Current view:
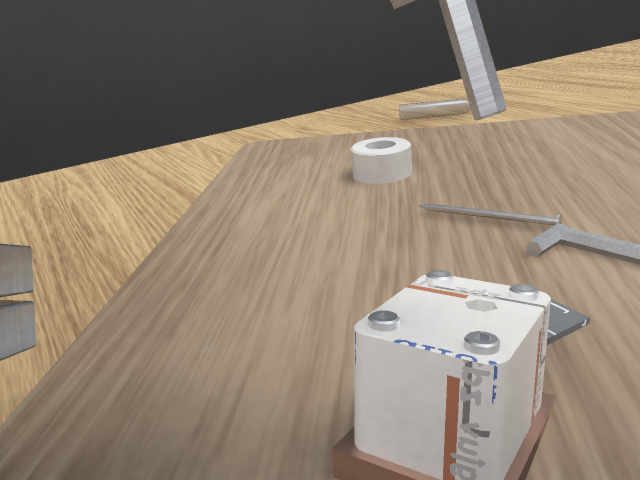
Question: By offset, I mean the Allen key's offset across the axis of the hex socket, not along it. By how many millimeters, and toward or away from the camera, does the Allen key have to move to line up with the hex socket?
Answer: 1.0 mm away from the camera.
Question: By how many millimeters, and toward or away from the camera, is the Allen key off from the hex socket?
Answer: 1.0 mm toward the camera.
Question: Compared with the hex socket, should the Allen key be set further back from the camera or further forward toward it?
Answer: Further back
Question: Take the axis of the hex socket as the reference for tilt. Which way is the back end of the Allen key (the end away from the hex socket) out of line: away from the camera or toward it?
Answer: Away from the camera
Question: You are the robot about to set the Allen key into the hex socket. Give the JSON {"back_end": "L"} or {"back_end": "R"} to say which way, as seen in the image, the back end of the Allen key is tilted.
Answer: {"back_end": "L"}
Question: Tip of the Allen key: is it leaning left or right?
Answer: Right.
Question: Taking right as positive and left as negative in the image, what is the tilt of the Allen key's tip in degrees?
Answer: 19°
